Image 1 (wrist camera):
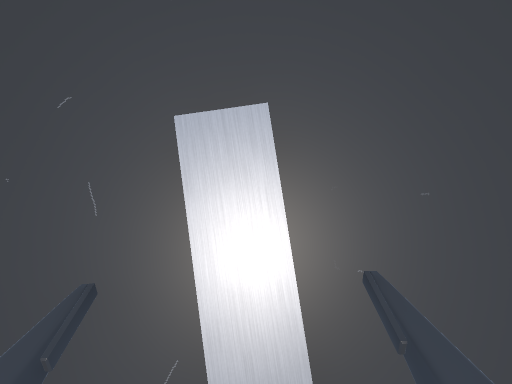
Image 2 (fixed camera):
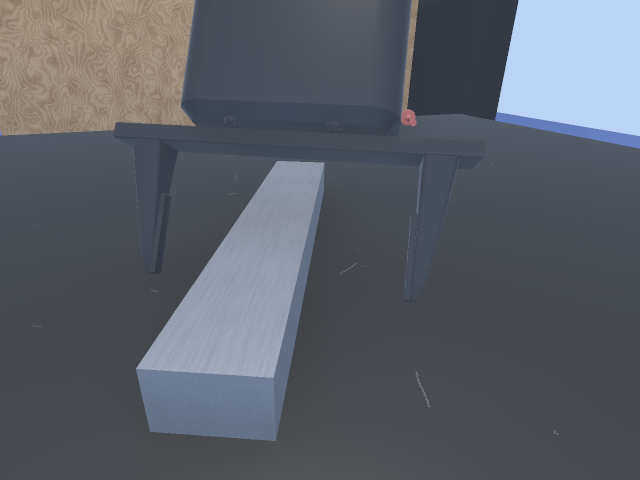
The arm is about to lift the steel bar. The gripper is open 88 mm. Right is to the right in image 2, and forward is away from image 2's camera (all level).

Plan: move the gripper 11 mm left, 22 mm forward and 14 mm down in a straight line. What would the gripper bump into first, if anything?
The table
